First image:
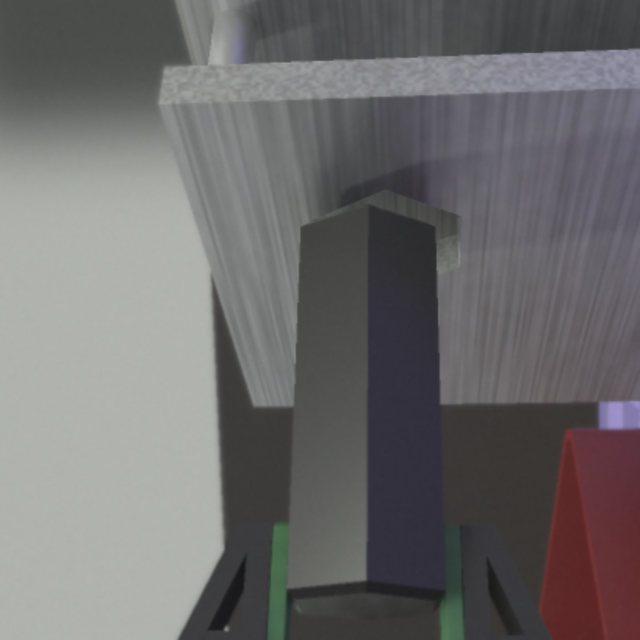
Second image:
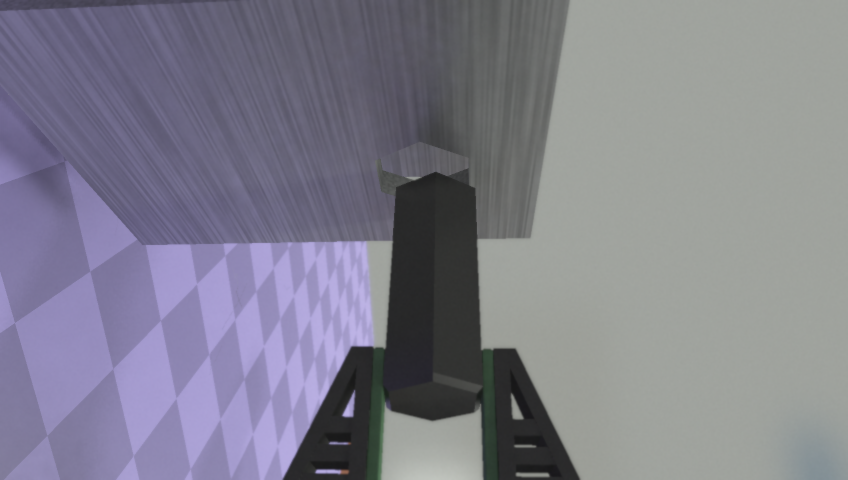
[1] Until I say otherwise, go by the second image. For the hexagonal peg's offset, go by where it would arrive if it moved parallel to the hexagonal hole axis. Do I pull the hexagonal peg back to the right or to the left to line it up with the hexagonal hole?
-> left
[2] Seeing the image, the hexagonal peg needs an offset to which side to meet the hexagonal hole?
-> The left
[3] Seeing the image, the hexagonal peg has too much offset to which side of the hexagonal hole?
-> The right
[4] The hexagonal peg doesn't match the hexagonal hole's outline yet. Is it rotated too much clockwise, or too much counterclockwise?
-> It's rotated too much clockwise.
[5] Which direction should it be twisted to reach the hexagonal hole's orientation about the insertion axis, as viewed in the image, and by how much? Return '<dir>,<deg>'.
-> counterclockwise,3
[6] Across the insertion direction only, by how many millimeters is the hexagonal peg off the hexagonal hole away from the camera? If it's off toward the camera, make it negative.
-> +4.1 mm
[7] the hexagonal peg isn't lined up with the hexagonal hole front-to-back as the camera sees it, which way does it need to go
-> forward, toward the camera
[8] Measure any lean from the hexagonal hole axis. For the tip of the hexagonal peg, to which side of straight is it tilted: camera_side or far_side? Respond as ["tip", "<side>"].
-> ["tip", "far_side"]
